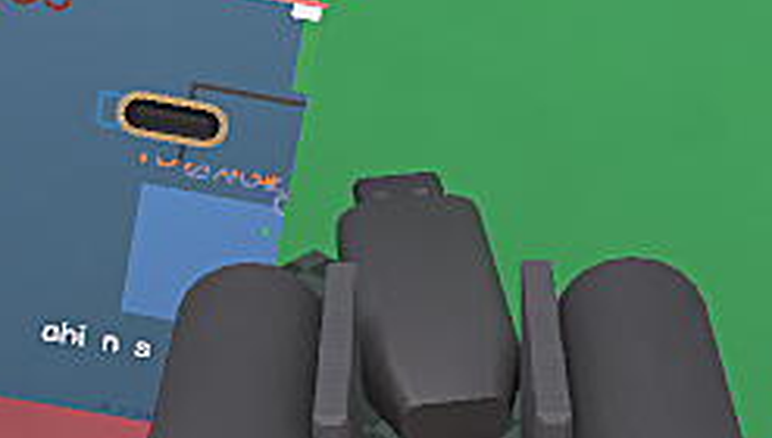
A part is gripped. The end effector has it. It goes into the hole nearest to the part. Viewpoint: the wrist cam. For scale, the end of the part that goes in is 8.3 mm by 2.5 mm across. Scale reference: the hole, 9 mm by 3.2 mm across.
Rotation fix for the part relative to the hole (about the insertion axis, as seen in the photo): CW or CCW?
CW
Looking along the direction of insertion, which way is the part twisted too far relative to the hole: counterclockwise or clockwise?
counterclockwise
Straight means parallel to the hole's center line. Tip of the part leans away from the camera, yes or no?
No
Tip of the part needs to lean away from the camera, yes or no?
Yes
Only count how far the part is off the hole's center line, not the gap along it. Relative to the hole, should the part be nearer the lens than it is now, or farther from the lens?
Nearer
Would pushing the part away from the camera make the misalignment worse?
Yes
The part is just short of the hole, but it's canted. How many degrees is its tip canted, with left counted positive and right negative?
+9°
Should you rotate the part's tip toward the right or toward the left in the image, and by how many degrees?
Toward the right, 9°
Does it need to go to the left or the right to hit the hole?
left
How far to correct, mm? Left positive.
21.3 mm
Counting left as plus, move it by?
21.3 mm
